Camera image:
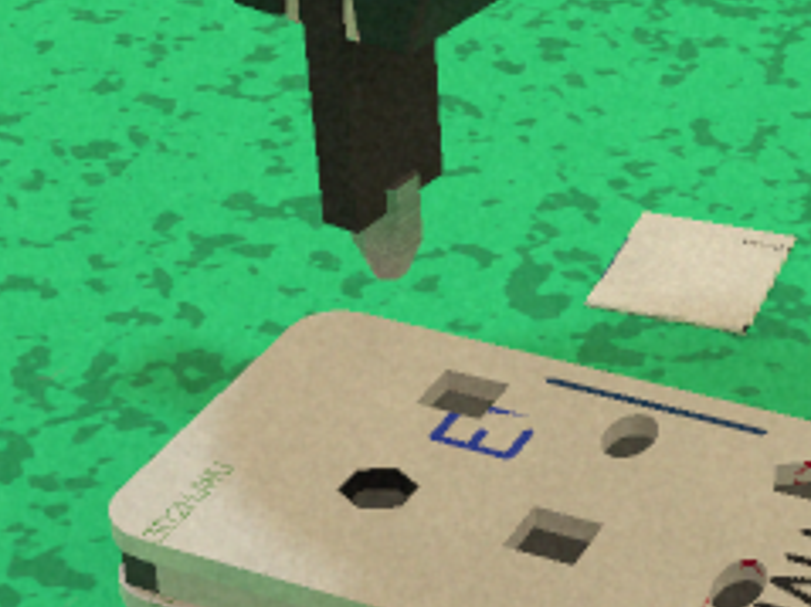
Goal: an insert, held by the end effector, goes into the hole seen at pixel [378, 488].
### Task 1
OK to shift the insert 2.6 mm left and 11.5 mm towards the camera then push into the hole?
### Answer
No. Tilt the insert's top 2 degrees right, pivoting on its tip. Turn it 9 degrees counterclockwise, as seen from its top. Then make that move, and slide it straight in.
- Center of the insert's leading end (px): (390, 272)
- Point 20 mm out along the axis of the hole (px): (372, 348)
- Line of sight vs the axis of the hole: 57 degrees
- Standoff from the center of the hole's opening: 24.0 mm
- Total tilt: 2 degrees
